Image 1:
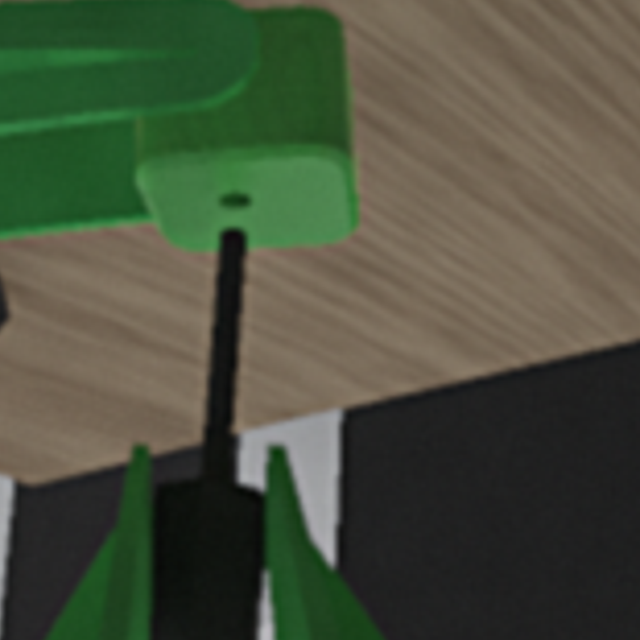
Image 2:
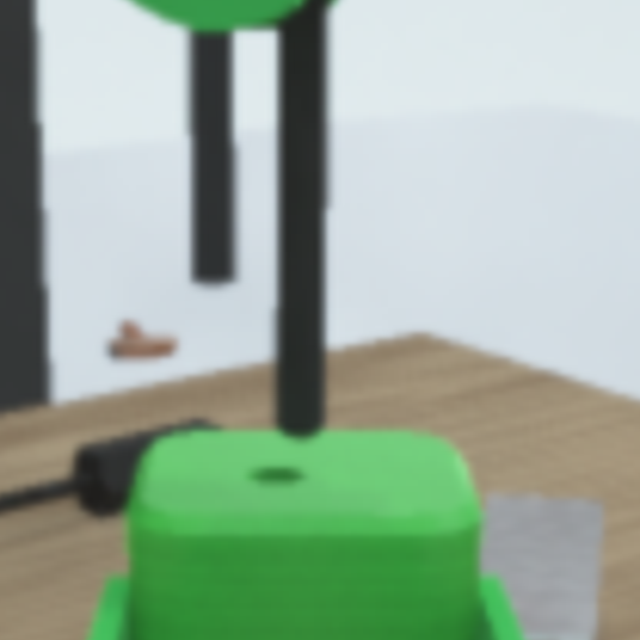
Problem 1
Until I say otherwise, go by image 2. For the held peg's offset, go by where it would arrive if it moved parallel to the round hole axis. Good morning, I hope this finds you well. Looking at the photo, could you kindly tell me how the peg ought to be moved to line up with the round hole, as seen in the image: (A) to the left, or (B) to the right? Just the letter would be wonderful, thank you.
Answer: A

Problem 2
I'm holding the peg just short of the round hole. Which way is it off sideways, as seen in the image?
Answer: Right.

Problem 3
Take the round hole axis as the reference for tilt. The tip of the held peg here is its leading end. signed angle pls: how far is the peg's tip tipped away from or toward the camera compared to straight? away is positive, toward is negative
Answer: +4°
